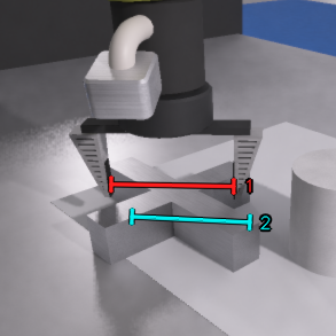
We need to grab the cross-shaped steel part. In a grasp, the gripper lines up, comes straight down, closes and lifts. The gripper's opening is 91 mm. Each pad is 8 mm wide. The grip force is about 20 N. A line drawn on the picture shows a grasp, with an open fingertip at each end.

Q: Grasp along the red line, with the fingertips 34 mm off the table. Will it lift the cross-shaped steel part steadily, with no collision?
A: No
